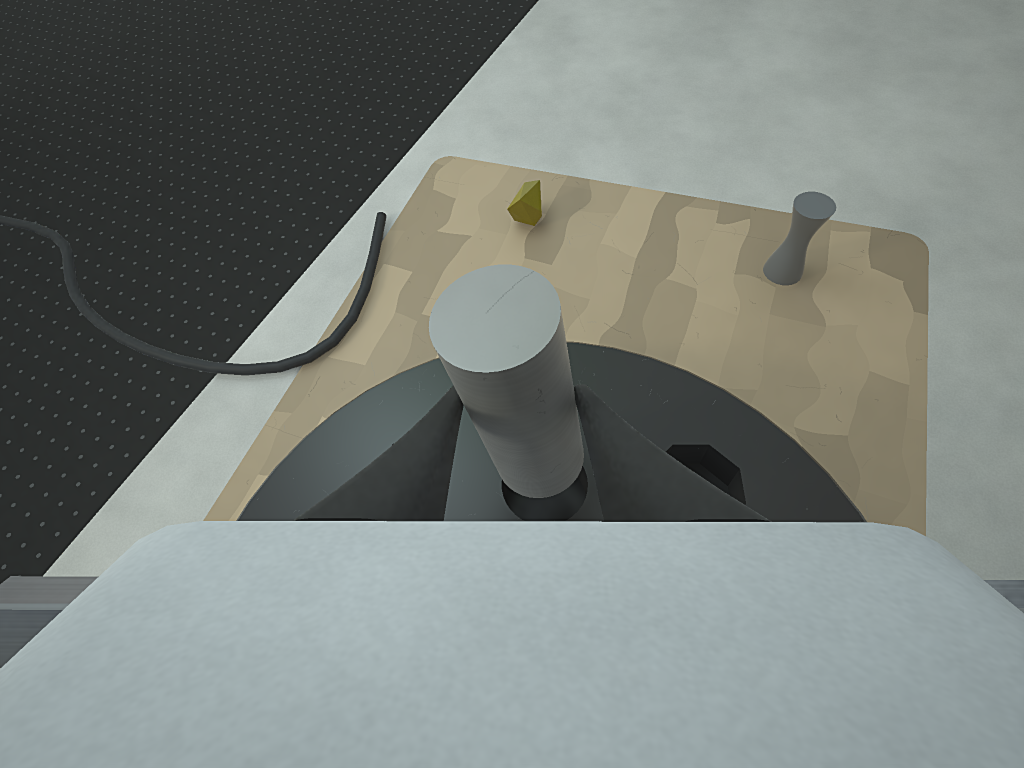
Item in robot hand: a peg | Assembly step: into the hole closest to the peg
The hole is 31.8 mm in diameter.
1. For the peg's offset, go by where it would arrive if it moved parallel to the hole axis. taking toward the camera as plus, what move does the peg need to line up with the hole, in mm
+4.5 mm

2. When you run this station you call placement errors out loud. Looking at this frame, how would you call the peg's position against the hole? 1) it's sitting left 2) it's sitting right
1

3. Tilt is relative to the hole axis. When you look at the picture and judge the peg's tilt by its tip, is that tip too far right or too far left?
The tip is too far right.
